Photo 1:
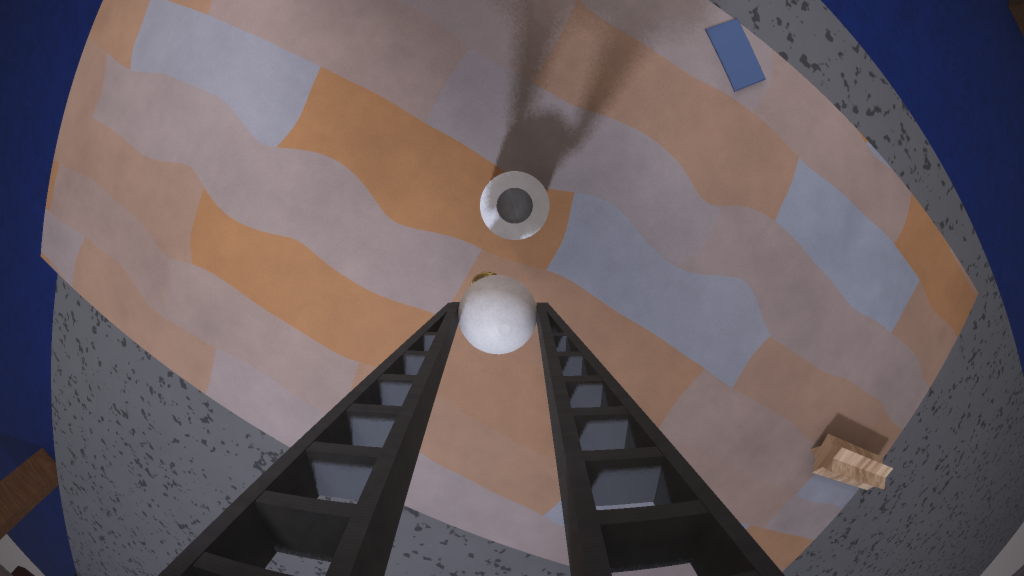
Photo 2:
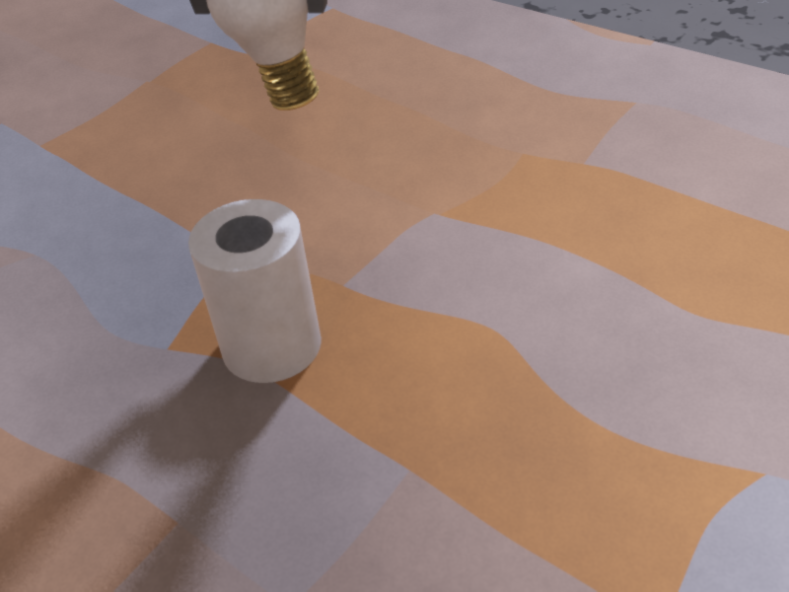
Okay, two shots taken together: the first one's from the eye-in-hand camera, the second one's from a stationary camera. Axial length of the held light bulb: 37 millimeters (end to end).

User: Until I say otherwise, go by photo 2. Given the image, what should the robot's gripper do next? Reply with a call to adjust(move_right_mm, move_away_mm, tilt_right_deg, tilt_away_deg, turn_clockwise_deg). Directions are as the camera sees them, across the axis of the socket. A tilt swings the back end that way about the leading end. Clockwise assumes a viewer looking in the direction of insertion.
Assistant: adjust(-17.9, -21.1, 9, -6, 0)
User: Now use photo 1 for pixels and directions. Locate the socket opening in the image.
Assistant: x=514, y=205
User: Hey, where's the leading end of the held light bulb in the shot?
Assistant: x=486, y=287
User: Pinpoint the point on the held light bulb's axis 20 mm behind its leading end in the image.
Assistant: x=494, y=307
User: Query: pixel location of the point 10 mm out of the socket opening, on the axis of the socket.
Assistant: x=514, y=208
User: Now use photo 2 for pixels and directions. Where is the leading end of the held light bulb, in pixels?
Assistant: x=295, y=98
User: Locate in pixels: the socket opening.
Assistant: x=244, y=233
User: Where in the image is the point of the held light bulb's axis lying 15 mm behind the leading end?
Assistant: x=274, y=39
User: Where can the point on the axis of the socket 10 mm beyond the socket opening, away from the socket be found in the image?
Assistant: x=235, y=199
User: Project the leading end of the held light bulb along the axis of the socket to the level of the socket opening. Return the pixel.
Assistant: x=307, y=167
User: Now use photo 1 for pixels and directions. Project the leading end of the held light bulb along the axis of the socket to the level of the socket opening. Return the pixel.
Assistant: x=489, y=273
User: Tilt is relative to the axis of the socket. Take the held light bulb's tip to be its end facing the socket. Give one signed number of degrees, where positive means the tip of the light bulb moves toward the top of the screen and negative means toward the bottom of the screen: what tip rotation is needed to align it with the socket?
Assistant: -2
